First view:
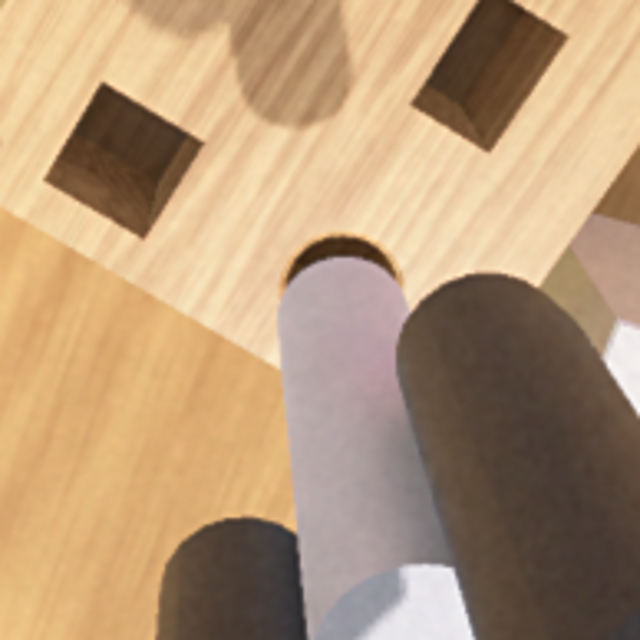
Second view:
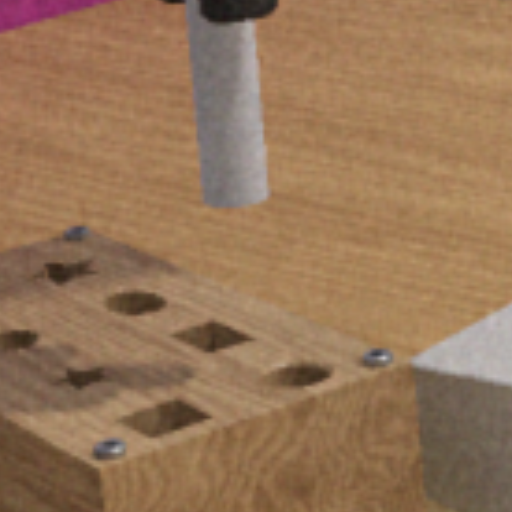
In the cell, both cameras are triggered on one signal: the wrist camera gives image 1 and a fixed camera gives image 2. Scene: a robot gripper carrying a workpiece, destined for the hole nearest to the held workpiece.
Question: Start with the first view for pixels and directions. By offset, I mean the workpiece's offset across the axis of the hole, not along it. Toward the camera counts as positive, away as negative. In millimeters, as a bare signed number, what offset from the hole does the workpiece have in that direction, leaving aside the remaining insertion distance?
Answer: 10

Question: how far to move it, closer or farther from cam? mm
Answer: farther, 10 mm

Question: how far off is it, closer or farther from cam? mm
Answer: closer, 10 mm
